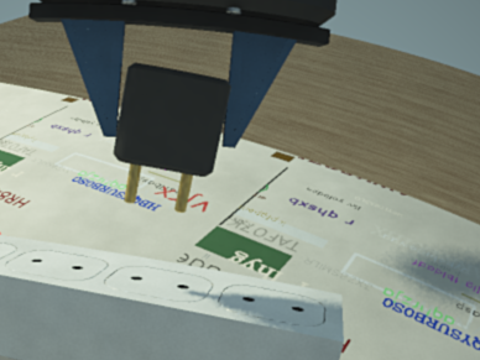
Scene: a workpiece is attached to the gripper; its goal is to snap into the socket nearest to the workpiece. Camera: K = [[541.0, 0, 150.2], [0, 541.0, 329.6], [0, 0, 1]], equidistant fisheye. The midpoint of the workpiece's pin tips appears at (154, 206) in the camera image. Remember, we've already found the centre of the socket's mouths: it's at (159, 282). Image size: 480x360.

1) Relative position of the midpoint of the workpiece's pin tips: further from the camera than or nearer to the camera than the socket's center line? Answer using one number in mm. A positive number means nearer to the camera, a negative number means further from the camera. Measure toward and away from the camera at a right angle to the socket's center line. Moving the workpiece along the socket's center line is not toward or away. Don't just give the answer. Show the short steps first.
Tip at (154, 206), socket at (159, 282)
Gap along the axis ≈ 29.9 mm
Pushed straight in, it lands at (148, 282)
Its miss has a component of 0.7 px nearer to the camera
Scale that way ≈ 0.87 px/mm
Offset = 0.7 / 0.87 = 0.8 mm
So: +0.8

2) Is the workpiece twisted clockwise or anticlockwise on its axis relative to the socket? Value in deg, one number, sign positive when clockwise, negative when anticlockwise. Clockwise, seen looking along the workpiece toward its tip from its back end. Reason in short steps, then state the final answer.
Across its tip, its midline runs from (123, 201) to (185, 212)
Matched to the socket, that would run from (125, 199) to (184, 214)
So it's rolled about 16° anticlockwise
So: -16

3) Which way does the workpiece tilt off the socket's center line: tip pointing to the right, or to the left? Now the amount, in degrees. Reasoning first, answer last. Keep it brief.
Tip at (154, 206)
50 mm back along its center line: (180, 74)
If it were straight, that would be at (165, 72)
The difference has a component of 14.3 px to the right
At about 2.85 px/mm, that's 14.3 / 2.85 = 5.0 mm
Its back end leans asin(5.0 / 50) = 6° that way, so its tip points to the left
So: left, 6 degrees
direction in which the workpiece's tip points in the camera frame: [-0.18, 0.87, 0.45]
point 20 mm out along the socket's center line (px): (163, 232)
